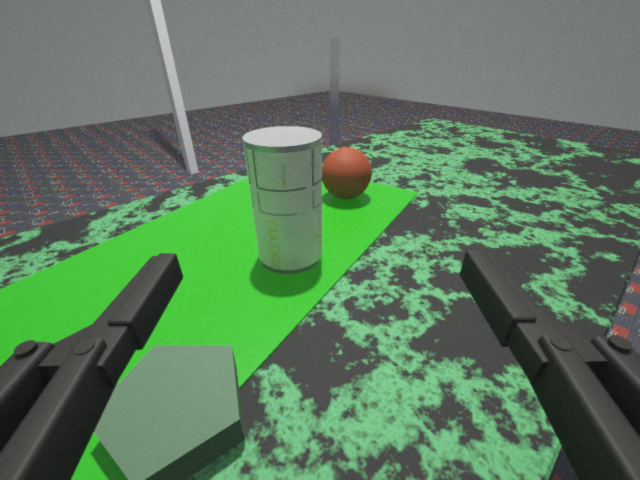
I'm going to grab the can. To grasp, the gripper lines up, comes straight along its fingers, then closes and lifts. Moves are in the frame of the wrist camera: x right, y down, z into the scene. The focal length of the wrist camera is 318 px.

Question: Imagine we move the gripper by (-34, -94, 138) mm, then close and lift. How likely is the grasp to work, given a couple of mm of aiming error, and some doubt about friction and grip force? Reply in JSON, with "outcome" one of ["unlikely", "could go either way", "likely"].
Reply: {"outcome": "likely"}

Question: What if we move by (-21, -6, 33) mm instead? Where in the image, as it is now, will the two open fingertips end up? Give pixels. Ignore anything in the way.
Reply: (167, 248) and (388, 246)

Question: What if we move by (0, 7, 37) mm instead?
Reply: (212, 273) and (429, 271)

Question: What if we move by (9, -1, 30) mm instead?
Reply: (226, 259) and (451, 257)

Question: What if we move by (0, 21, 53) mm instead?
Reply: (223, 295) and (418, 293)

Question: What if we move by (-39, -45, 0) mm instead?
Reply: (78, 149) and (359, 146)

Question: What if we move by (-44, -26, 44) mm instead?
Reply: (133, 209) and (340, 207)

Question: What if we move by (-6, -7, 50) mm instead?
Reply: (211, 245) and (410, 243)

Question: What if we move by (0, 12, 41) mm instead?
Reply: (215, 282) and (426, 280)
